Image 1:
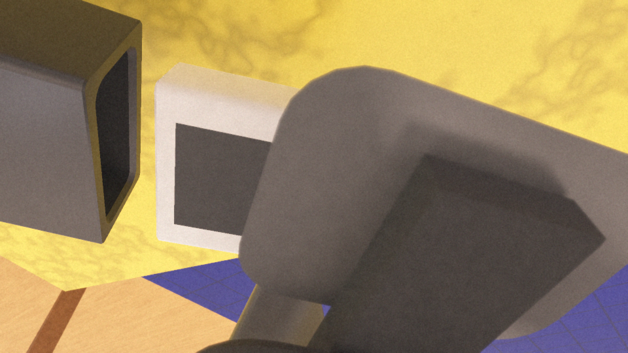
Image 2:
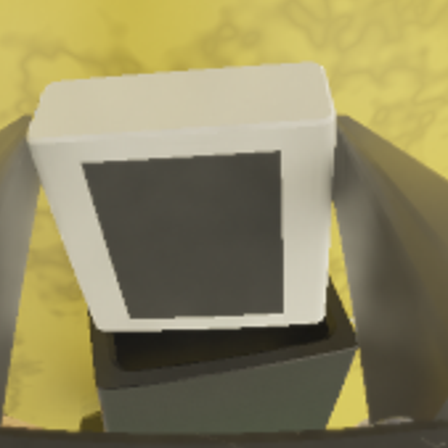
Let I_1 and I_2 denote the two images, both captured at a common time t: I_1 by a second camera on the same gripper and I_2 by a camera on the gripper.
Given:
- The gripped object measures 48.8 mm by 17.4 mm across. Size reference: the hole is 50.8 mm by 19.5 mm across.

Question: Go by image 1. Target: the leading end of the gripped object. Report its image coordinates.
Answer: x=166, y=156
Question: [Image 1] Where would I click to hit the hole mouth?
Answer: x=120, y=144
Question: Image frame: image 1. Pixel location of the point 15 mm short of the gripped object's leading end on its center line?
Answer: x=222, y=167
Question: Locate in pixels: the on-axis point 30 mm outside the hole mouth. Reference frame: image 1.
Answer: x=227, y=173
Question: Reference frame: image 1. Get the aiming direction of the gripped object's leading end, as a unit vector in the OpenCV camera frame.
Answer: [-0.98, -0.19, -0.10]
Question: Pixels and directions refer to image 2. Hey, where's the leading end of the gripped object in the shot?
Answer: x=209, y=297
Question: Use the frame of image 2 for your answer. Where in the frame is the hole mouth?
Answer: x=220, y=319
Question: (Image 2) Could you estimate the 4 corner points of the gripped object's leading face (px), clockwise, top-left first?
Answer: x=107, y=272, x=315, y=263, x=322, y=321, x=97, y=329
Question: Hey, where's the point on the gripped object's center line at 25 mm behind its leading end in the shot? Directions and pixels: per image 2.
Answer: x=196, y=219
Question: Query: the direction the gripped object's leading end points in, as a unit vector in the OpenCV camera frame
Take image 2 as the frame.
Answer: [0.12, 0.78, 0.61]
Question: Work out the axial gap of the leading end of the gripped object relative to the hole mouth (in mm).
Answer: 13
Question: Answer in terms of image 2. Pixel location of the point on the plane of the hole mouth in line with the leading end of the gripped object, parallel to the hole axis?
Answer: x=206, y=332
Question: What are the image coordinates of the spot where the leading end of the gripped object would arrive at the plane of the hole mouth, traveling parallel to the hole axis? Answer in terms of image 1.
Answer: x=114, y=142
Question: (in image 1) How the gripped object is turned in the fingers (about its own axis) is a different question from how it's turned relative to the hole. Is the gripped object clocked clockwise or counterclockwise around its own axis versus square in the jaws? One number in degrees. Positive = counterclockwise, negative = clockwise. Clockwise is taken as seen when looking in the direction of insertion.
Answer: -3
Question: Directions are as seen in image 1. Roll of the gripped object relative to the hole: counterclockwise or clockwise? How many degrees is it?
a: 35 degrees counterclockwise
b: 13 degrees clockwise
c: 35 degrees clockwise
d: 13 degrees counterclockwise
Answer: b
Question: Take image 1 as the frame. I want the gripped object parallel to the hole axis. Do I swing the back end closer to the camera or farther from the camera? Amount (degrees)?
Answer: 6 degrees farther
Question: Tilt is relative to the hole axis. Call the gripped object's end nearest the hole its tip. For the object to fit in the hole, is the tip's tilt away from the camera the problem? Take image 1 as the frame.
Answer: Yes
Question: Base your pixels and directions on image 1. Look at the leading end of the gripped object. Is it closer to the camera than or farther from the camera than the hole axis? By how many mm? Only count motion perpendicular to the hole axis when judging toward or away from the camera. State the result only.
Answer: 5 mm closer
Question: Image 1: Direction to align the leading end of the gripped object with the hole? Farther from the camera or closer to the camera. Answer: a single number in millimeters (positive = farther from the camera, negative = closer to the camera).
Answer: 5
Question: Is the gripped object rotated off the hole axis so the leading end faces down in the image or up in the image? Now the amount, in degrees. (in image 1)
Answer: 5 degrees down
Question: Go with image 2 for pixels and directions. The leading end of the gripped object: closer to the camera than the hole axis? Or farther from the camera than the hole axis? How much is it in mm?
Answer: 4 mm closer
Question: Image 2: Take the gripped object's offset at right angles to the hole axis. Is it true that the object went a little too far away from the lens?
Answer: No
